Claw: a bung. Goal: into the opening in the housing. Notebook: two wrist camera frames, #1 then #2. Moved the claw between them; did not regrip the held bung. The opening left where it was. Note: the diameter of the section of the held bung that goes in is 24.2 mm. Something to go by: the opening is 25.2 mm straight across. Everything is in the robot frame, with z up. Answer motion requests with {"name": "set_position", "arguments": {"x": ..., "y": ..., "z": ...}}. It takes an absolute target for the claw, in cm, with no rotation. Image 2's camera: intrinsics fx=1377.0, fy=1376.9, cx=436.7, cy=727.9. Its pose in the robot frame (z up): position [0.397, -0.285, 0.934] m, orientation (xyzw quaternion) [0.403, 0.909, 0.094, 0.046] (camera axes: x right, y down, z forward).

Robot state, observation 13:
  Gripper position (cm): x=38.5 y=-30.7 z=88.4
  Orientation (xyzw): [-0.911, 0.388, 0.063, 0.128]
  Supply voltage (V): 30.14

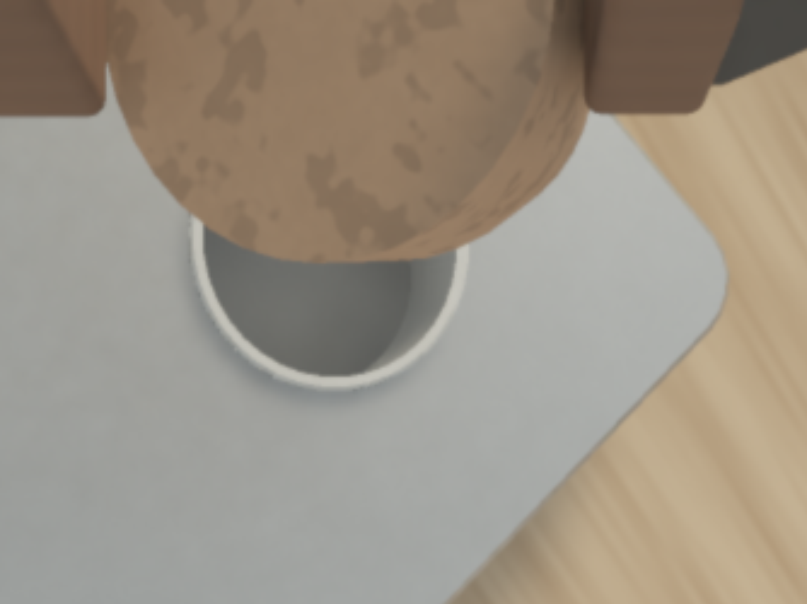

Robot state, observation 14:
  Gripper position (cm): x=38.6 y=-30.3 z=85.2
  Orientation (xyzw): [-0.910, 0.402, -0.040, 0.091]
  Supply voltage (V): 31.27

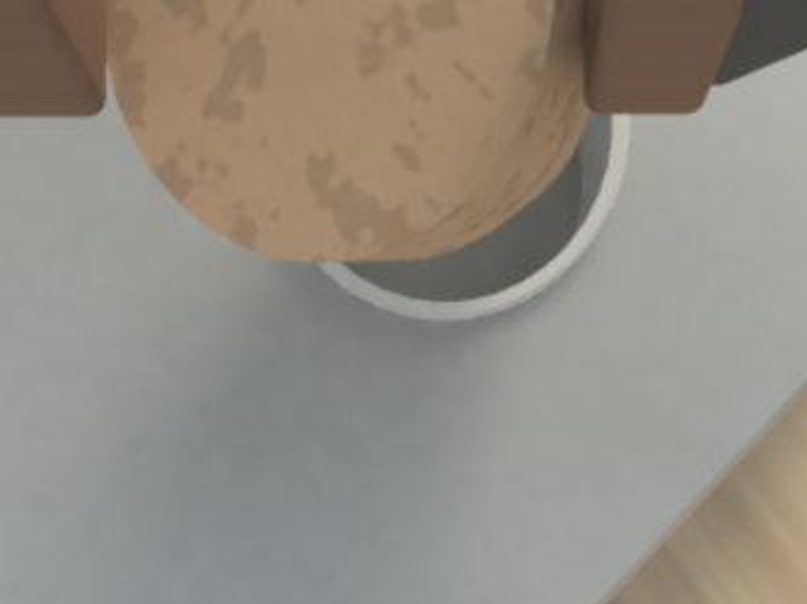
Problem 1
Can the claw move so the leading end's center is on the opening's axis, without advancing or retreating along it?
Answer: {"name": "set_position", "arguments": {"x": 38.7, "y": -30.3, "z": 85.2}}
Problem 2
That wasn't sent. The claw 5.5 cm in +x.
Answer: {"name": "set_position", "arguments": {"x": 44.1, "y": -30.3, "z": 85.2}}
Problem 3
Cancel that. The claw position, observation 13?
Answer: x=38.5 y=-30.7 z=88.4
